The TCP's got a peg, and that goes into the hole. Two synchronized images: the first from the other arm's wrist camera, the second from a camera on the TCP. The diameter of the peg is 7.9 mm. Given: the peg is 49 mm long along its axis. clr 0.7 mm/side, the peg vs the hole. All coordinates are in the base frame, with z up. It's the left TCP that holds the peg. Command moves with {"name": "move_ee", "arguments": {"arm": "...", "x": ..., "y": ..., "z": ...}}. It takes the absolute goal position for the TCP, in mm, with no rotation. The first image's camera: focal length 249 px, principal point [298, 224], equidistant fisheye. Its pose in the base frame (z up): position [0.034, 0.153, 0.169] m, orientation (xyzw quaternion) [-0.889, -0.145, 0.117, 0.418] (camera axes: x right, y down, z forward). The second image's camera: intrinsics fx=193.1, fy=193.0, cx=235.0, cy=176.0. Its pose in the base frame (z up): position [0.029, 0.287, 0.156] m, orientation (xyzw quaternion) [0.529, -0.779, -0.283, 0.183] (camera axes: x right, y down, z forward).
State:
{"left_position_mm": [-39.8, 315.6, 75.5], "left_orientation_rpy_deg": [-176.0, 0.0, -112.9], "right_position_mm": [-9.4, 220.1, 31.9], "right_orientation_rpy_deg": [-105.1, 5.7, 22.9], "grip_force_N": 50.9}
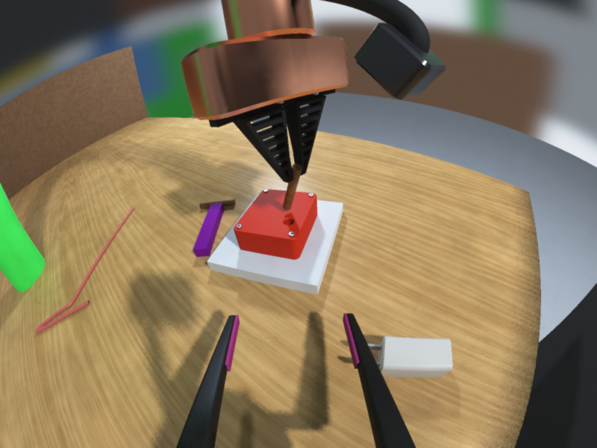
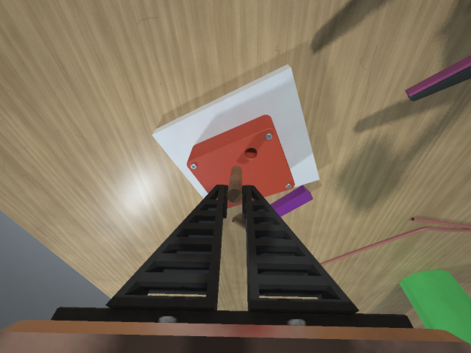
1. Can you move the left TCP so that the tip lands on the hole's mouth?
{"name": "move_ee", "arguments": {"arm": "left", "x": -32.7, "y": 301.3, "z": 70.9}}
